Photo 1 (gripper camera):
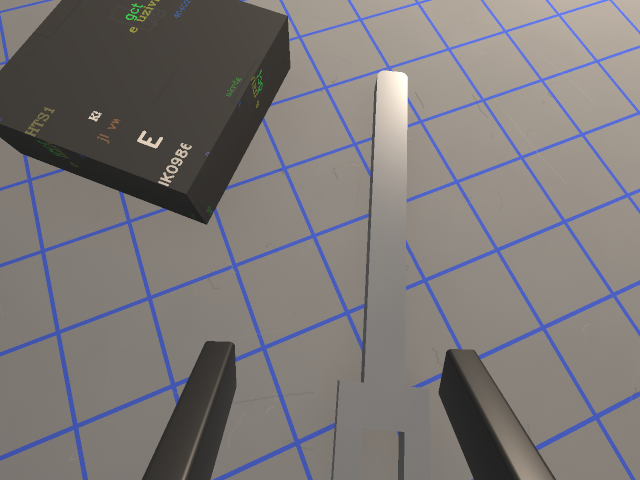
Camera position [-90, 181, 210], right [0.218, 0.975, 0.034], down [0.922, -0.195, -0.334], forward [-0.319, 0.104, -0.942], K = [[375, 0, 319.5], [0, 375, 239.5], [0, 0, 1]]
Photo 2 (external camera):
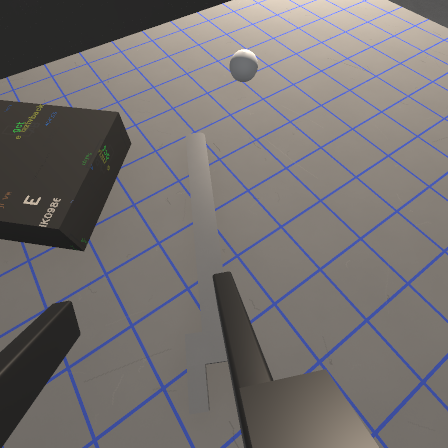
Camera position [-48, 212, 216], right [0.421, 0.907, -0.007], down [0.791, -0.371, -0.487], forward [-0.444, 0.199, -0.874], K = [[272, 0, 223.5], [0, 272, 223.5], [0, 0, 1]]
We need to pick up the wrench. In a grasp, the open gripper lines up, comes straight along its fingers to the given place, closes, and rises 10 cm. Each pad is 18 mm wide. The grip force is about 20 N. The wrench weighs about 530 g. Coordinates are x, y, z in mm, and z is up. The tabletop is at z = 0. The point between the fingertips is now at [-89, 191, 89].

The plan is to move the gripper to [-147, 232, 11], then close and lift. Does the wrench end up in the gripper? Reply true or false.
true
